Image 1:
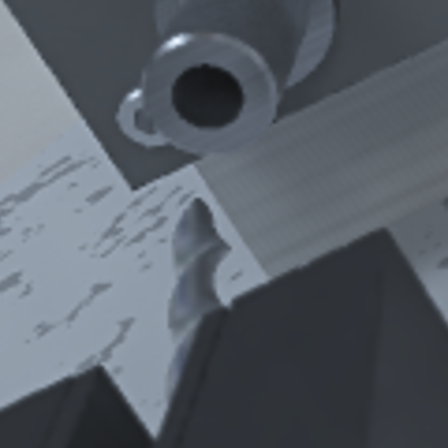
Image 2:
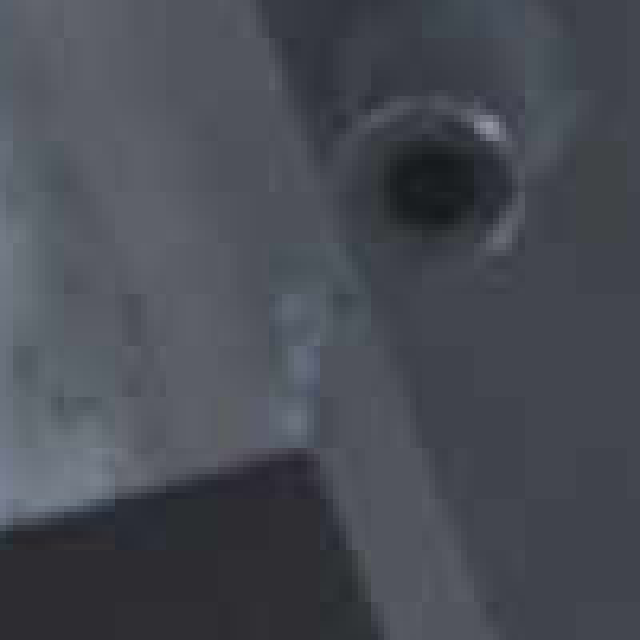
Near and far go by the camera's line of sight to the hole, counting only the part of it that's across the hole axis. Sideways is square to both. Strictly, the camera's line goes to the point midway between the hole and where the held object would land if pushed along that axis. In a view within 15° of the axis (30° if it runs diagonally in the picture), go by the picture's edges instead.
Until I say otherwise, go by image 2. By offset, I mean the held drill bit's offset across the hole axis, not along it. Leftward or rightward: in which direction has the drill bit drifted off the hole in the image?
Leftward
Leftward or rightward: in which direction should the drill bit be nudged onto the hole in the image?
Rightward
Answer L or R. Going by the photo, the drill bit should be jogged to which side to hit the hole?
R
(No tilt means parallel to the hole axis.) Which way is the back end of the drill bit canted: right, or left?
It's canted right.
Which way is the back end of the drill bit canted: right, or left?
It's canted right.
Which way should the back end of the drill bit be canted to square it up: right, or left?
It should be canted left.
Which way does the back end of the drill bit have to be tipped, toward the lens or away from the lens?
Toward the lens
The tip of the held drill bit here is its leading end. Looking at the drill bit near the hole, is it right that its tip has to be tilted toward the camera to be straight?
No
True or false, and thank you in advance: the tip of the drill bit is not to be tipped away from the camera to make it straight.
False
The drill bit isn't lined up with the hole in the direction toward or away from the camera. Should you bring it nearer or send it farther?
Nearer
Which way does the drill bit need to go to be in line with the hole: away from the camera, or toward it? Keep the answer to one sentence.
It needs to go toward the camera.
